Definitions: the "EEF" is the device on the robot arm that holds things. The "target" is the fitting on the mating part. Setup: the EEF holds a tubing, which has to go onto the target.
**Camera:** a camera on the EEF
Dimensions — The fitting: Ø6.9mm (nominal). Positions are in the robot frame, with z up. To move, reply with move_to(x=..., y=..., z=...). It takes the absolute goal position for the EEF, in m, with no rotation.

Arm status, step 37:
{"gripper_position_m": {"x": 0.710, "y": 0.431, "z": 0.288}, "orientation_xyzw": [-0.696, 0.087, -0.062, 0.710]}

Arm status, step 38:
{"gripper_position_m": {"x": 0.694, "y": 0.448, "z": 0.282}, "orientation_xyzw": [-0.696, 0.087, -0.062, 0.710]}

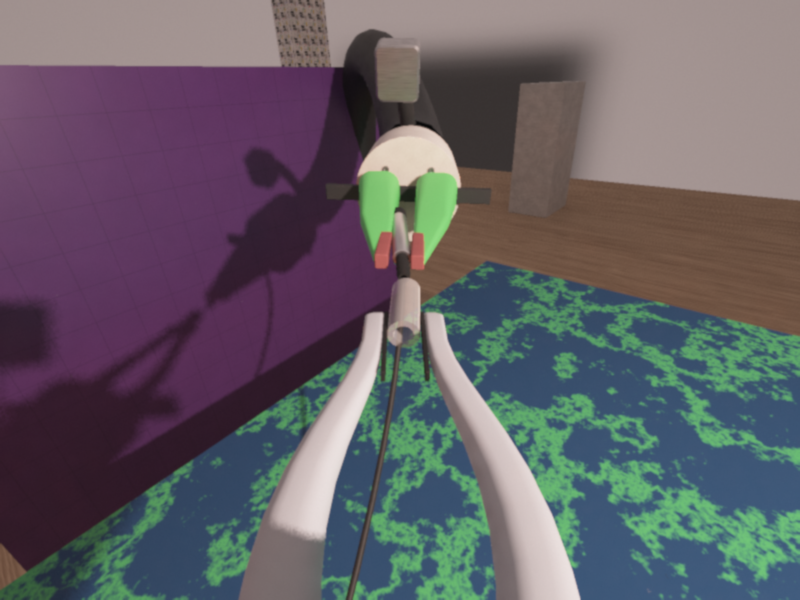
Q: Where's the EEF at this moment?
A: {"x": 0.694, "y": 0.448, "z": 0.282}

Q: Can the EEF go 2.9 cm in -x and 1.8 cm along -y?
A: move_to(x=0.665, y=0.430, z=0.282)

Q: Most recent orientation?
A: [-0.696, 0.087, -0.062, 0.710]

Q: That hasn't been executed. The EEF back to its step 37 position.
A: move_to(x=0.710, y=0.431, z=0.288)
